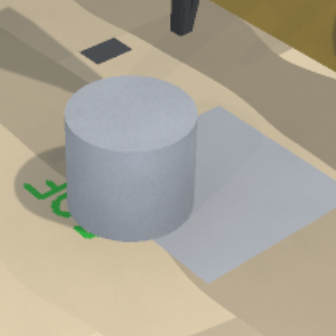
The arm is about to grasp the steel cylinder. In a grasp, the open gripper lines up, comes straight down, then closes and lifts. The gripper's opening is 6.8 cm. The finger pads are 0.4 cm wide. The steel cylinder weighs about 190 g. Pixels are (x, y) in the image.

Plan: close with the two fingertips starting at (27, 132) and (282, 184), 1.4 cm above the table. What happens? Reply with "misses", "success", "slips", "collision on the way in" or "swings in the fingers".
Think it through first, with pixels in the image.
Way in: clear.
The fingers overlap it by 1.4 cm from their tips.
Width at the pads: 3.2 cm
Once gripped, the pads press on it head-on.
Weight: about 190 g
Center of mass: (130, 157), 0.2 cm horizontally from the middle of where it's gripped
The pads can hold that.
Answer: success
